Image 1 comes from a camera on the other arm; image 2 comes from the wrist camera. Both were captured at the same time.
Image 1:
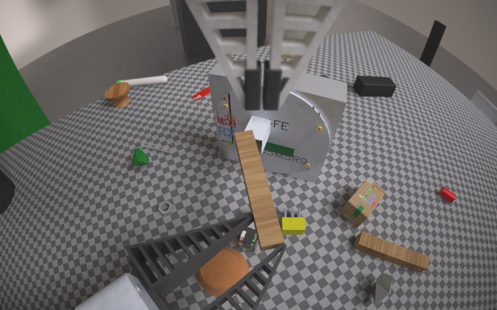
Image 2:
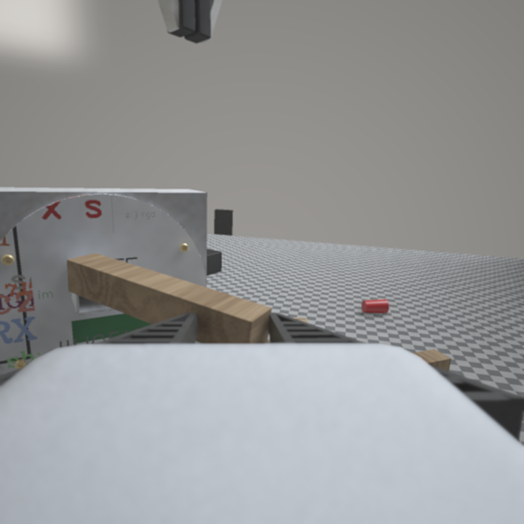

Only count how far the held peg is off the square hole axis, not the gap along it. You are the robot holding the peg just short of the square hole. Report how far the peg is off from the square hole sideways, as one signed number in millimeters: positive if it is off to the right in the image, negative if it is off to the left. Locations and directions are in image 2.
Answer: -1.2 mm

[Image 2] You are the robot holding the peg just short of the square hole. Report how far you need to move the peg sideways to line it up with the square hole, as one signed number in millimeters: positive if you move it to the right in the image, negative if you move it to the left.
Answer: +1.2 mm

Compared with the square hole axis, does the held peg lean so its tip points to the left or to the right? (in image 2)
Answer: left

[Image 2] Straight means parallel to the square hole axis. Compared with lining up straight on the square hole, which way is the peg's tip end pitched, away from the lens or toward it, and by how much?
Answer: Toward the lens, 17°

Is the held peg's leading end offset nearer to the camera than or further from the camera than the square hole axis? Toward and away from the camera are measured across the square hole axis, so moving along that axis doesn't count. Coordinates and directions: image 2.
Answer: nearer

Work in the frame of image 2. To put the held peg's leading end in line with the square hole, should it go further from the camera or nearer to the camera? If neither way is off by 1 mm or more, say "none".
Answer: further

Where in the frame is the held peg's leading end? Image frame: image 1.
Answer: (243, 136)

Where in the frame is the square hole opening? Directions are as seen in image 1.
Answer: (252, 144)

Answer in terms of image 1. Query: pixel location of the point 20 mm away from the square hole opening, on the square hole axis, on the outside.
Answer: (245, 160)

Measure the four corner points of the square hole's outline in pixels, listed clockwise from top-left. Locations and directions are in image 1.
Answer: (243, 136), (261, 141), (260, 152), (243, 148)

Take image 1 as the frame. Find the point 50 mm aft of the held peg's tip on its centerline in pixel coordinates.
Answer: (256, 185)

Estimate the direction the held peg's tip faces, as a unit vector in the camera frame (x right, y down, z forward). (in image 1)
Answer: [-0.21, -0.82, 0.54]

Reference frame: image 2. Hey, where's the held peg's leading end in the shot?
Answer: (82, 271)

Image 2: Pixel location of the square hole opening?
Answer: (96, 294)

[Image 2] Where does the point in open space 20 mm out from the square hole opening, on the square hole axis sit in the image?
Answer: (102, 306)

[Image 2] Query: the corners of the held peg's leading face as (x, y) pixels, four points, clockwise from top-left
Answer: (66, 259), (95, 252), (96, 282), (68, 291)

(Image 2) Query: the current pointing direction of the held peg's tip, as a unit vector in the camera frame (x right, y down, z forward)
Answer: [-0.87, -0.23, 0.43]

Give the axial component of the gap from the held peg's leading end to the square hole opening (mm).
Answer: 5.0 mm

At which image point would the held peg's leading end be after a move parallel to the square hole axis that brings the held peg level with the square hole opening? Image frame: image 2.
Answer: (81, 269)

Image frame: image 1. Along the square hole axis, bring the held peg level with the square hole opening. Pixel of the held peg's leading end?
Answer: (245, 133)

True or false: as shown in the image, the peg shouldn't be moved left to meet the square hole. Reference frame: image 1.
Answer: True

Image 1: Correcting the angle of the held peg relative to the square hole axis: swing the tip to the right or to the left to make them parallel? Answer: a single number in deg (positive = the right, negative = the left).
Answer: 32
